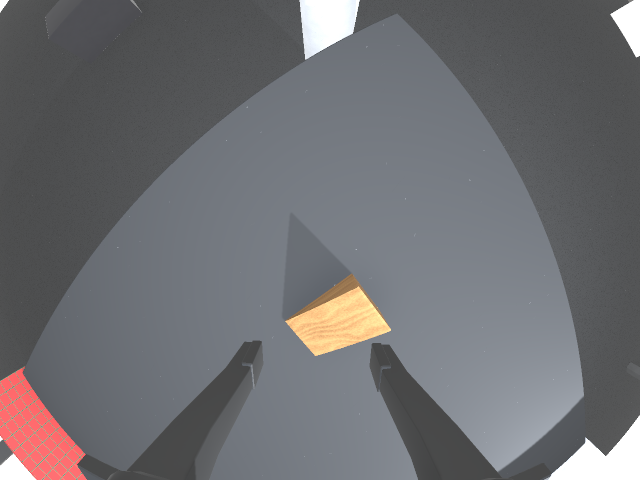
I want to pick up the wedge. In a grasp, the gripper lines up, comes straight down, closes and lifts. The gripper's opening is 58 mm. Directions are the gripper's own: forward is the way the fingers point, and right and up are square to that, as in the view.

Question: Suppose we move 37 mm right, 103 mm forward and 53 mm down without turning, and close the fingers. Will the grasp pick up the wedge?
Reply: No.

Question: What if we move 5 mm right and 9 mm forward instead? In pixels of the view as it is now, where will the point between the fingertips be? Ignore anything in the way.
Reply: (325, 348)

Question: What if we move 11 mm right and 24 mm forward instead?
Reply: (335, 336)

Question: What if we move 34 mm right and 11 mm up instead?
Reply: (382, 337)

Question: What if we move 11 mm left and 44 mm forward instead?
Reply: (301, 323)

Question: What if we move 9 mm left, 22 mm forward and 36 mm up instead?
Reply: (302, 280)

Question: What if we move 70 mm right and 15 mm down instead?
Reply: (434, 371)

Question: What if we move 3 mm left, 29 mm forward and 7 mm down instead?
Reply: (312, 342)

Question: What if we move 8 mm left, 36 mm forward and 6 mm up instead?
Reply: (304, 319)
